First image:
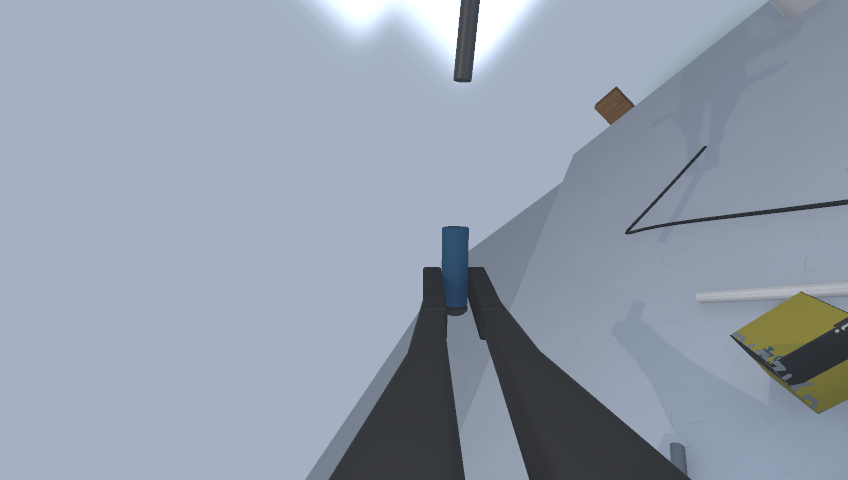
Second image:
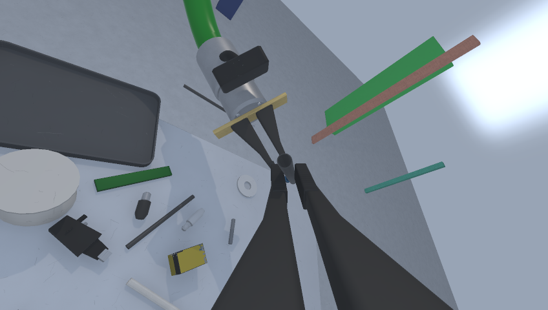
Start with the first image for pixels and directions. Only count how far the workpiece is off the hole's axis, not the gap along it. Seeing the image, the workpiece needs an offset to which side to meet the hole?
The left

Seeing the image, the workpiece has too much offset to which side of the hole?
The right

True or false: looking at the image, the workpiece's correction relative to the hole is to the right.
False

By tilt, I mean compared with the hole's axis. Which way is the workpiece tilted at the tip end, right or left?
Left

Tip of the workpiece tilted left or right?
Left

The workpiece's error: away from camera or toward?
Away from the camera.

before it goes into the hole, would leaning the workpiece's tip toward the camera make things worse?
no
